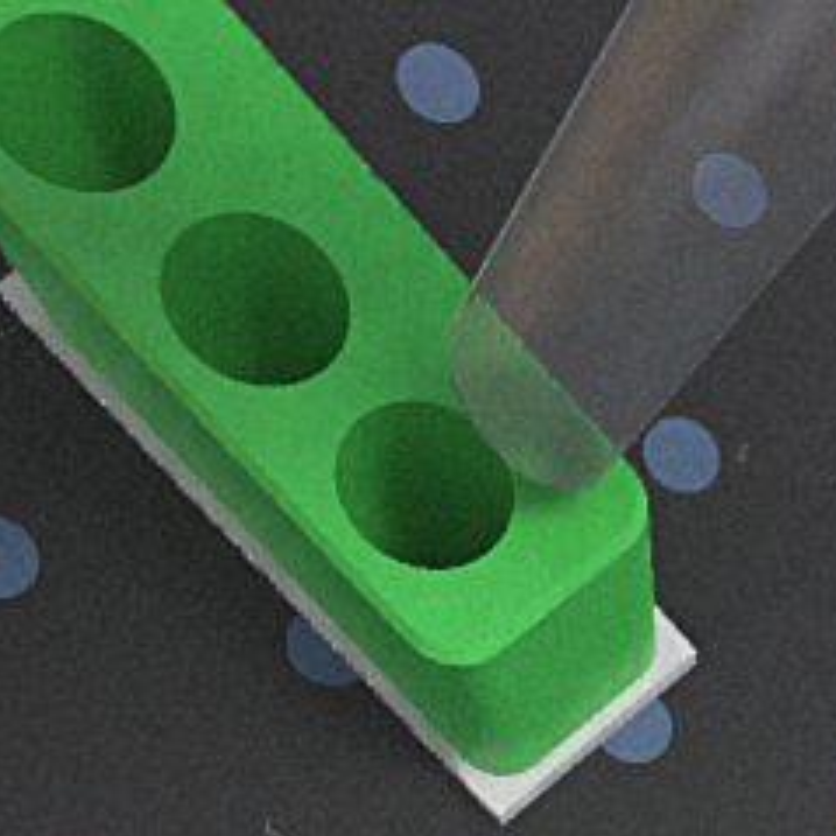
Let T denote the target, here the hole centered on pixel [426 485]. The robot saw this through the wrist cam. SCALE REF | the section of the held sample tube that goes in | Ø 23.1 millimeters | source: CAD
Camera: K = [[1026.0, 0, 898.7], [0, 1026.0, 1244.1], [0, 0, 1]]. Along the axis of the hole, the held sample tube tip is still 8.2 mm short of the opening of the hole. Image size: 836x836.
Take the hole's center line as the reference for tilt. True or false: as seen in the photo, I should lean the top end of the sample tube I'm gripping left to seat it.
True
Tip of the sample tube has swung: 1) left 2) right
1
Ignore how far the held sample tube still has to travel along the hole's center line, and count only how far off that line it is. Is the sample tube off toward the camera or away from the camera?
away from the camera
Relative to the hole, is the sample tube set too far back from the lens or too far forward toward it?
Too far back from the lens, 3.3 mm.
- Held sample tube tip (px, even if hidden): [529, 403]
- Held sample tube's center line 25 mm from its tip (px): [621, 272]
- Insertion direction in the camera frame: [-0.19, 0.01, 0.98]
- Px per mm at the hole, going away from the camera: 7.3
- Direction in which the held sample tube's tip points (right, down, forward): [-0.69, 0.03, 0.72]
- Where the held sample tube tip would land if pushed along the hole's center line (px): [538, 449]
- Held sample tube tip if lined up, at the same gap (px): [410, 440]
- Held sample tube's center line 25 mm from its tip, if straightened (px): [494, 223]
